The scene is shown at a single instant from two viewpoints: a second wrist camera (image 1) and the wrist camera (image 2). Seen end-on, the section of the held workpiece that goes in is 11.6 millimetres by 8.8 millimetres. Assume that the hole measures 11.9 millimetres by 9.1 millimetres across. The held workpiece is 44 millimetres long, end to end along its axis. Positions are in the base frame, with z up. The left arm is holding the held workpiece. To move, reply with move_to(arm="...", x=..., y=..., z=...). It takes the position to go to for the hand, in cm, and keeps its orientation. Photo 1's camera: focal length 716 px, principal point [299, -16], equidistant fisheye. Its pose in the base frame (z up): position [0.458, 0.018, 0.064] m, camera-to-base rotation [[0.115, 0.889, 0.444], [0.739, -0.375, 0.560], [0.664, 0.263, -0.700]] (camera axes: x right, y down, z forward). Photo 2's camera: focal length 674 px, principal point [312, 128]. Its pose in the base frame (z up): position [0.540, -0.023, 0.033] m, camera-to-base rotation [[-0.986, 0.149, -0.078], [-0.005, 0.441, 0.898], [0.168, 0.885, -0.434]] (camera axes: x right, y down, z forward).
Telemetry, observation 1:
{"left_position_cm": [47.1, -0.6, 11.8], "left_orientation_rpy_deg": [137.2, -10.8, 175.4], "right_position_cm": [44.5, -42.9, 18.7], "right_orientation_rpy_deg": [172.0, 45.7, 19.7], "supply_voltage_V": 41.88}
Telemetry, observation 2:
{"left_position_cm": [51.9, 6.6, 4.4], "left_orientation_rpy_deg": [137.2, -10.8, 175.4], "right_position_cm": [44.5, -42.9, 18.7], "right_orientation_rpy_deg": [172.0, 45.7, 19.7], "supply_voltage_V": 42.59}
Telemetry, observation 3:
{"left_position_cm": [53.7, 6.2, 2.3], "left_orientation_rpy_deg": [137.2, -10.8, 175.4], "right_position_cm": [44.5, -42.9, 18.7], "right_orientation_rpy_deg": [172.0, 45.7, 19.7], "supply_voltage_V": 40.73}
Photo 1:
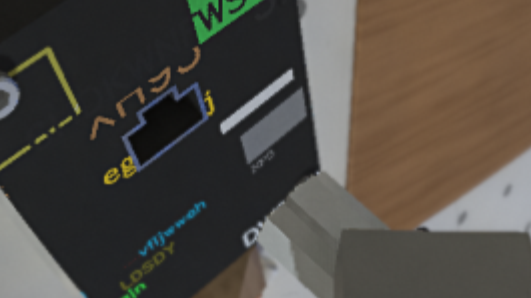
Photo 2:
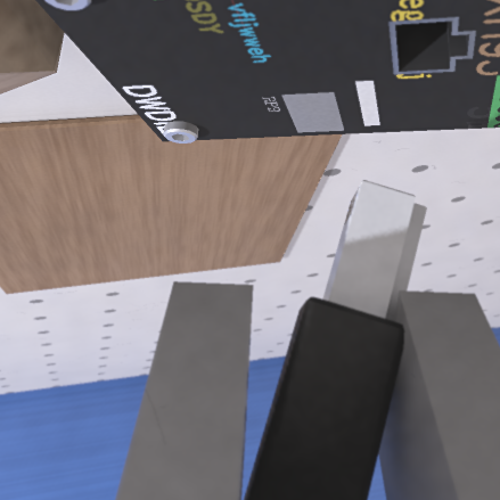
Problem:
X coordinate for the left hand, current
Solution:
53.7
